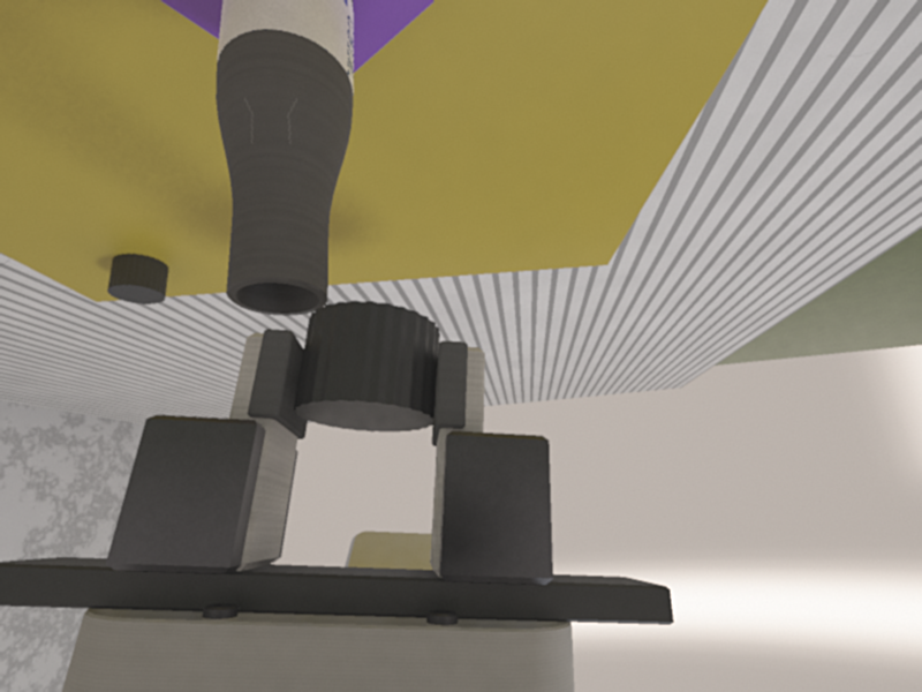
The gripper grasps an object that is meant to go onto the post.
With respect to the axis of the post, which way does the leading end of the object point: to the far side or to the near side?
Far side

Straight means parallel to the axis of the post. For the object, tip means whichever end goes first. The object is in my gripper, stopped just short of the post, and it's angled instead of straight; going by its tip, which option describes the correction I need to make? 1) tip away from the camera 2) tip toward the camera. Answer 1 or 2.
2

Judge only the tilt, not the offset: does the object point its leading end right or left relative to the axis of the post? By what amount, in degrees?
7° right

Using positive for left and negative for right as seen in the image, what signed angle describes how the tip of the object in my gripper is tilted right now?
-7°

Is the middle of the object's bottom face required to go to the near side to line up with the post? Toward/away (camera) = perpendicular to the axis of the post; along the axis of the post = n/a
No

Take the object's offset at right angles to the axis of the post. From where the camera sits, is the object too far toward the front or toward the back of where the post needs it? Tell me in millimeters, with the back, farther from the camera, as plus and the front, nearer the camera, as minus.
-8 mm

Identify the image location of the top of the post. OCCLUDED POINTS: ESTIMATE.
[278, 299]

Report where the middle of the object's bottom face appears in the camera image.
[375, 329]

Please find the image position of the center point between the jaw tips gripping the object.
[372, 354]

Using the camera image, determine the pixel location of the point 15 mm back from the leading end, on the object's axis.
[368, 394]

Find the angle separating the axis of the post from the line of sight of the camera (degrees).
67

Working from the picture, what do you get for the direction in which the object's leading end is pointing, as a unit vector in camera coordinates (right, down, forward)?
[0.04, -0.93, 0.36]

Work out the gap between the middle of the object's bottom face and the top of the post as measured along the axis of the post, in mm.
10

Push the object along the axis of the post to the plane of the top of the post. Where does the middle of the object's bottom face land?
[374, 288]

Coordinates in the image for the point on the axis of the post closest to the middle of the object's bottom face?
[276, 339]

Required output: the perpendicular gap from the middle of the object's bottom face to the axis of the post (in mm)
23
